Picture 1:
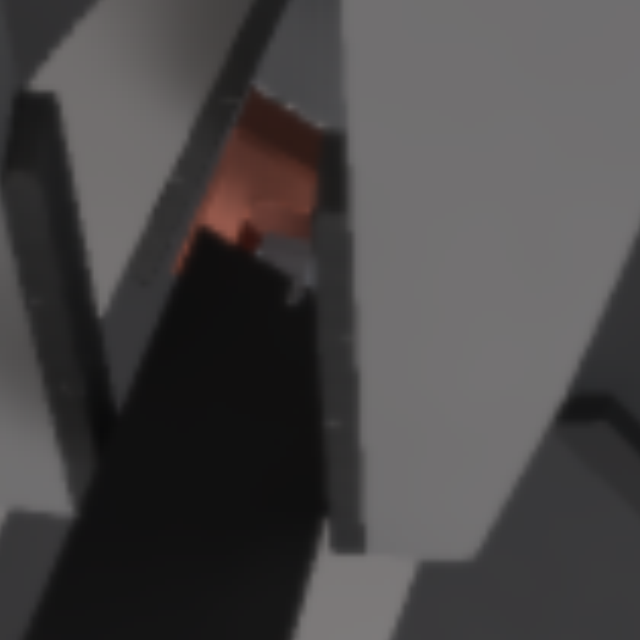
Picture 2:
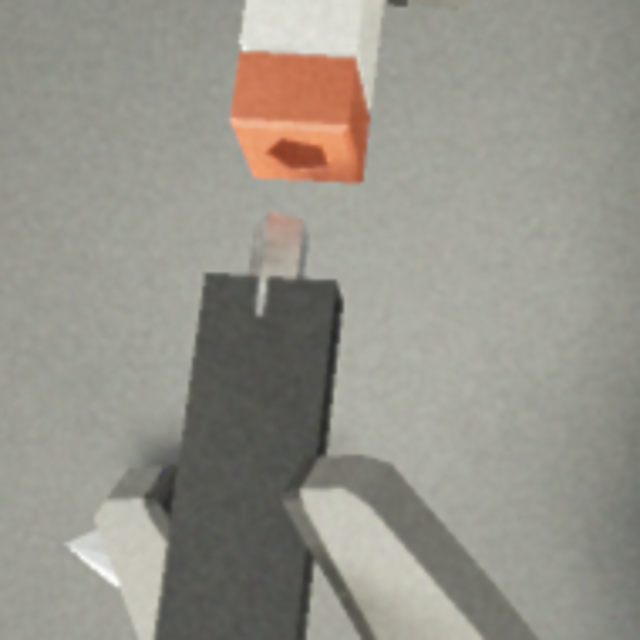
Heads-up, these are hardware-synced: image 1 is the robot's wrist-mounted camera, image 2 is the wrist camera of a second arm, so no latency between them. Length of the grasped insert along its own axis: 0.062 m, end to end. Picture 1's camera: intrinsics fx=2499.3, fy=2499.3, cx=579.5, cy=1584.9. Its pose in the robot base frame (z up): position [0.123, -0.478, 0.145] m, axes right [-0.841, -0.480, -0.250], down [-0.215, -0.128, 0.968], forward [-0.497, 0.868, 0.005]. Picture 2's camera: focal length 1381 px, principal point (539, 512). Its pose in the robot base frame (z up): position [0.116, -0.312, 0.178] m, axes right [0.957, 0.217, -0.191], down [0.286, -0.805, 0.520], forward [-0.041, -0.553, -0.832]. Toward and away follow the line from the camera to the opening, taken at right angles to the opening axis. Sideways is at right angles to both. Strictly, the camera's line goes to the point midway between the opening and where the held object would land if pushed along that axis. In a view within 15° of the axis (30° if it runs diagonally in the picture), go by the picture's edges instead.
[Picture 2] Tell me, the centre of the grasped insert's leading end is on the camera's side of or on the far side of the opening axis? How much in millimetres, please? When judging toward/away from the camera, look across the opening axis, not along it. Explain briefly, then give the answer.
Picture 2: leading end at (283, 225), opening at (298, 156)
Picture 1: leading end at (288, 271), opening at (277, 248)
Let g be the gap along the axis, d the offset away from picture 2's camera, and s the offset to the right in picture 2
s ≈ -0.4 mm
In picture 2 it looks 5.0 mm out along the axis: 0.88 g + 0.47 d = 5.0
In picture 1 it looks 0.7 mm out along the axis: 0.37 g - 0.89 d - 0.28 s = 0.7
Solving: g = 4.9 mm, d = 1.4 mm
Final answer: 1.4 mm to the far side
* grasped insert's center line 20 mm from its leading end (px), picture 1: (226, 447)
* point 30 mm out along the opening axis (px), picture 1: (181, 514)
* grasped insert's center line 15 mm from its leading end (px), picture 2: (258, 419)
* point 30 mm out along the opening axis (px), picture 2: (248, 555)
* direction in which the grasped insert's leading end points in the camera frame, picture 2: [0.07, -0.96, 0.25]
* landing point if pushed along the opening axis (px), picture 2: (291, 164)
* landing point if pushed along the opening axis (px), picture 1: (301, 233)
